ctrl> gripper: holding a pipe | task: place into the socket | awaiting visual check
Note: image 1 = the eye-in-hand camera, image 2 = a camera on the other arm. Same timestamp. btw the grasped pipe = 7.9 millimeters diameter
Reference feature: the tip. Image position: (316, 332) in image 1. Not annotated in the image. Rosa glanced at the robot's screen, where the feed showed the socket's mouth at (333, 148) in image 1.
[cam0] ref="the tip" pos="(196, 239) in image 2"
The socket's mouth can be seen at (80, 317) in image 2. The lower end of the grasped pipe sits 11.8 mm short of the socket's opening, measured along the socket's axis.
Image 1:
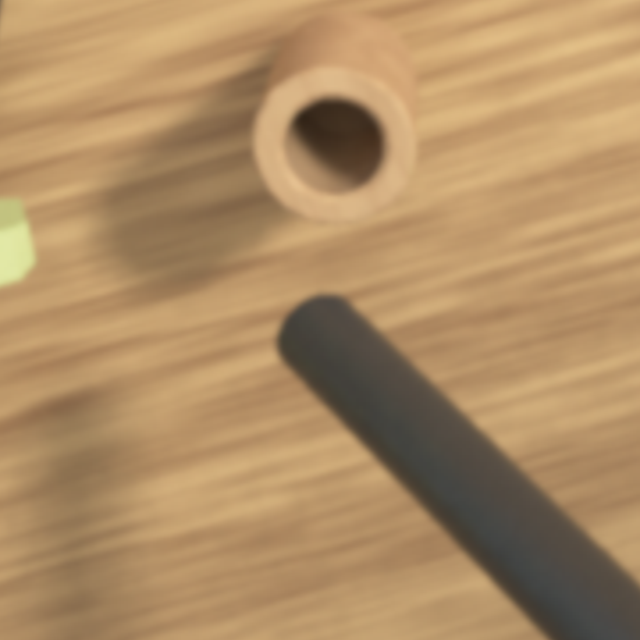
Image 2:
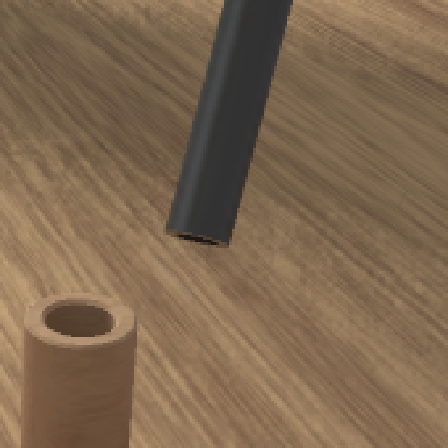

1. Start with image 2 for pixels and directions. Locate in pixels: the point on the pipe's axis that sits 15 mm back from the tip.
(227, 119)
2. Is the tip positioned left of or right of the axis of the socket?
right
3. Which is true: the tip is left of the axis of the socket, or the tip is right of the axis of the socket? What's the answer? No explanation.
right
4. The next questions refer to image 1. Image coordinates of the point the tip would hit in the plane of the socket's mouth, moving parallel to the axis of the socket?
(323, 290)
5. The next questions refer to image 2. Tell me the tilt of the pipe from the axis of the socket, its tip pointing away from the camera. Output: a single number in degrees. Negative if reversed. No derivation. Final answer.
-33
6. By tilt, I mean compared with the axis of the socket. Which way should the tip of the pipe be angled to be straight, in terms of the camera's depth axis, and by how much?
Away from the camera, 33°
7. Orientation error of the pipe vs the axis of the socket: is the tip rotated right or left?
left
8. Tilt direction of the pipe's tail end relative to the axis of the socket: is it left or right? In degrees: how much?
right, 10°
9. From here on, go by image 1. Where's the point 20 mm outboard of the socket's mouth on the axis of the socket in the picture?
(323, 208)
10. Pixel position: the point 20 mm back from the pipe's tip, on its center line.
(438, 454)
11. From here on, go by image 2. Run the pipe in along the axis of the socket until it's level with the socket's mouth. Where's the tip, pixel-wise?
(188, 323)
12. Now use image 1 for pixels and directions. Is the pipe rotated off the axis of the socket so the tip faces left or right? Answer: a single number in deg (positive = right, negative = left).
-33
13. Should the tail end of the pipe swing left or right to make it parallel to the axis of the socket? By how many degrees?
left, 33°
